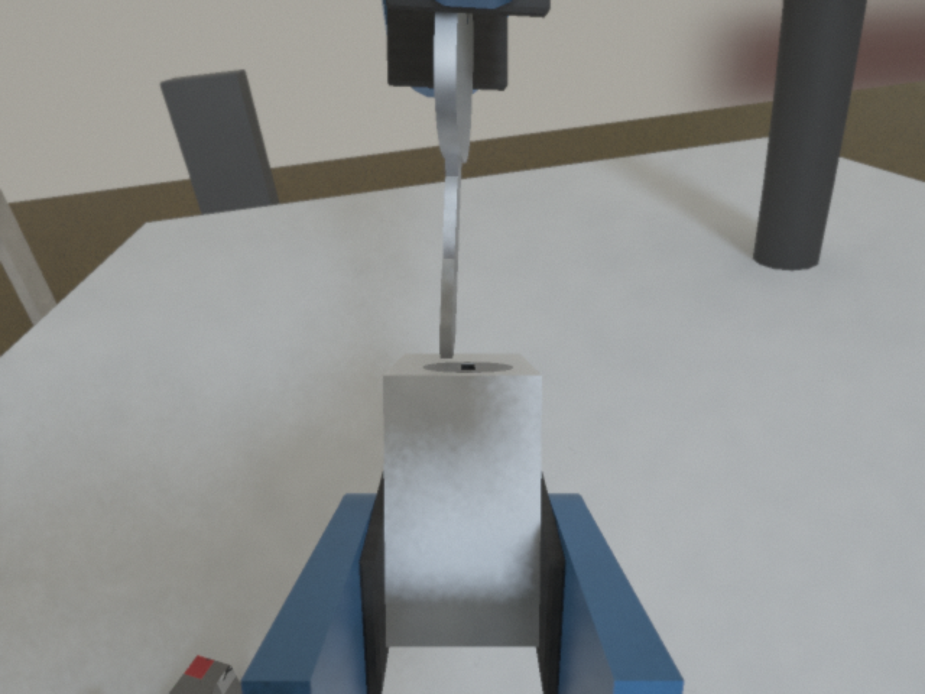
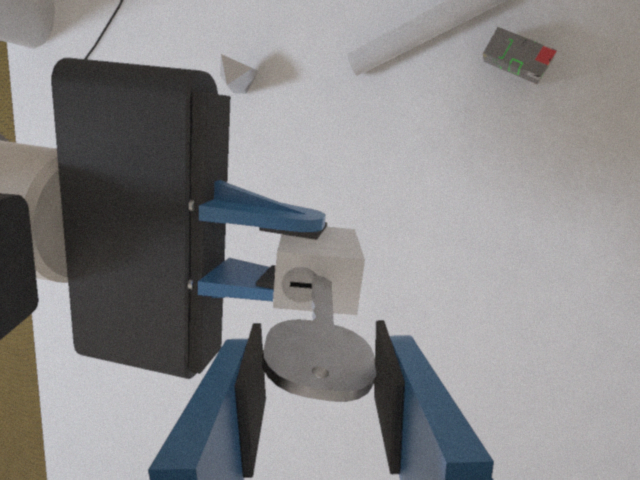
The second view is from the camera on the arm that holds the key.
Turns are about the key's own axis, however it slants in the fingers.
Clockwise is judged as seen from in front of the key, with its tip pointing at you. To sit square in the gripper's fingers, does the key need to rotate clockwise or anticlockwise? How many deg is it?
12 degrees clockwise

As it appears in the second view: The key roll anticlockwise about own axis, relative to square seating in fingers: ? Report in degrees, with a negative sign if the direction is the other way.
-12

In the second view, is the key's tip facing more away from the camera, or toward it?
away

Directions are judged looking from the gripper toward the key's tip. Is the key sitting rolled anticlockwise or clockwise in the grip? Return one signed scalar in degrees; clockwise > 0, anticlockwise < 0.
12

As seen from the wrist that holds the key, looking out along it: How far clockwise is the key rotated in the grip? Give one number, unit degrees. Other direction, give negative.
12
